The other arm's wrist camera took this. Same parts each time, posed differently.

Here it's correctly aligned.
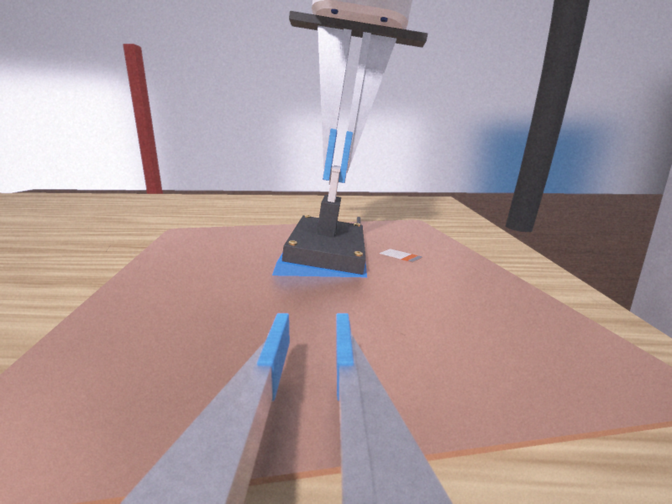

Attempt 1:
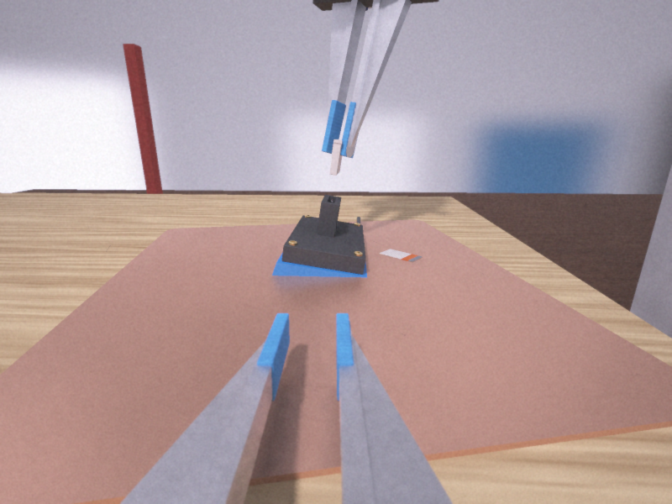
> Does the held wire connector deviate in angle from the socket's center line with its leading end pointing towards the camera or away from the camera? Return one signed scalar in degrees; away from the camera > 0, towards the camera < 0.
0

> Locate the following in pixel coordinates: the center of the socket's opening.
(331, 199)

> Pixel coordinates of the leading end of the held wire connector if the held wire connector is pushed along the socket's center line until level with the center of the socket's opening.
(330, 198)

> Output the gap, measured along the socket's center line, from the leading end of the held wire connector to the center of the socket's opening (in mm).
21

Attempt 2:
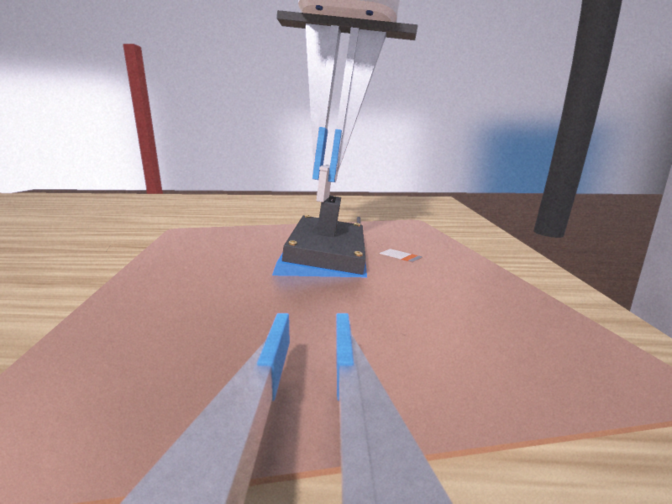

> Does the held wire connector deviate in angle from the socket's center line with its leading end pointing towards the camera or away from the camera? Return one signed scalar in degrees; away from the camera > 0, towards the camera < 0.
0

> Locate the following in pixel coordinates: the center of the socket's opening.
(331, 199)

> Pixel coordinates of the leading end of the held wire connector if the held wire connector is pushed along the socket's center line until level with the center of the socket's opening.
(322, 199)

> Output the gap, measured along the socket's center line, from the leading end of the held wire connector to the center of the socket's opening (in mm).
0

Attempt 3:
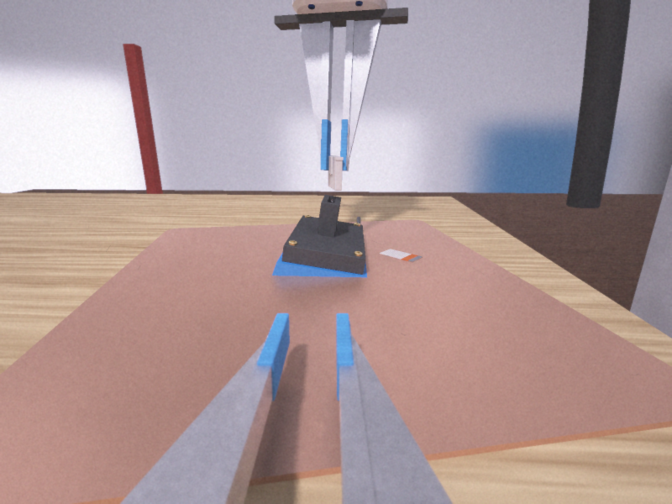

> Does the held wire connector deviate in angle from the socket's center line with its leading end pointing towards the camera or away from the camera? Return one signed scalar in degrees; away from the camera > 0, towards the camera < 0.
0

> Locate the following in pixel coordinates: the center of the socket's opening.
(331, 199)

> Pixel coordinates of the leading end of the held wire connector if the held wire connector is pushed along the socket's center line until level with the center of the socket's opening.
(333, 197)

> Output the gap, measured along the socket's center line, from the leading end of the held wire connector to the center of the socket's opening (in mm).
8

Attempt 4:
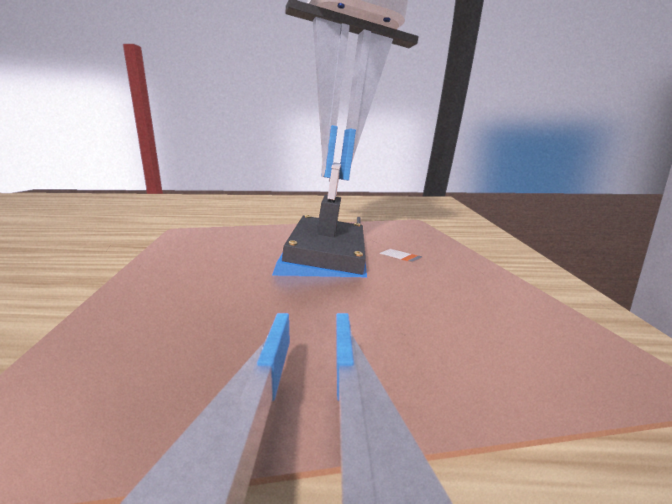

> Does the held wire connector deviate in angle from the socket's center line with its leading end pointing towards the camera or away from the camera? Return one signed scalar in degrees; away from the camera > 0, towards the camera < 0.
0

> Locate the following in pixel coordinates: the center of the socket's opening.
(331, 199)

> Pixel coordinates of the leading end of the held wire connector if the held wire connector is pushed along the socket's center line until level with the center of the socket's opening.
(331, 199)

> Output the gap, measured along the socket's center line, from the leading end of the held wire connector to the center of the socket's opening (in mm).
2

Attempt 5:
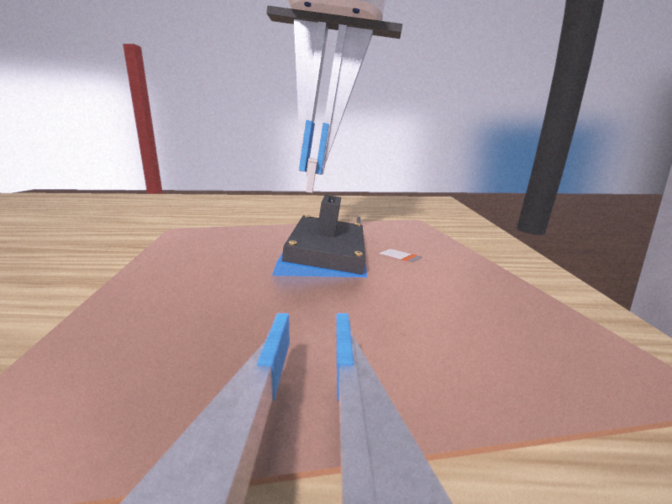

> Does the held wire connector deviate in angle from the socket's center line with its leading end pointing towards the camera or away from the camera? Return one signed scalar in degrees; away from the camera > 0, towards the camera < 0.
-3

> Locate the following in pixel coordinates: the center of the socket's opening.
(331, 199)

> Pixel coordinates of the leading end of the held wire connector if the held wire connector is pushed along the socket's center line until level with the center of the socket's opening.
(309, 194)

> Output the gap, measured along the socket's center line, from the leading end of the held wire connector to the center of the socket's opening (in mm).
3

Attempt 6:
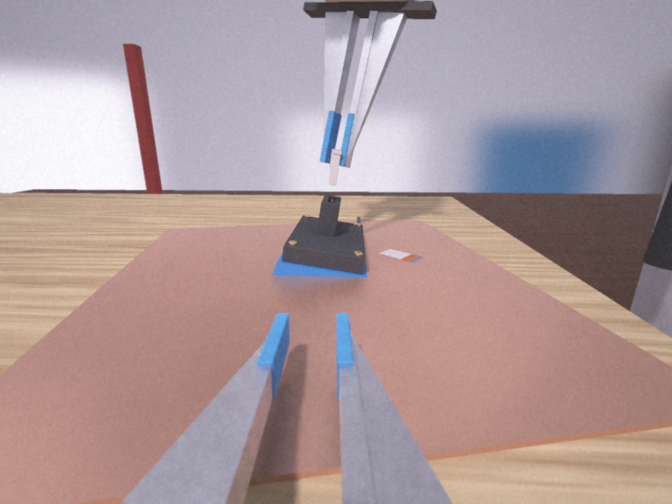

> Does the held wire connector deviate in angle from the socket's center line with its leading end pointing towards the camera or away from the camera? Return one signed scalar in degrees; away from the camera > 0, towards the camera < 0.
0

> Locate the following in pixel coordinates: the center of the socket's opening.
(331, 199)

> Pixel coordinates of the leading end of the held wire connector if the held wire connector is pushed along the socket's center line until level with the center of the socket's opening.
(329, 198)

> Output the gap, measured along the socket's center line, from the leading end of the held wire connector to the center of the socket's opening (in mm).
13
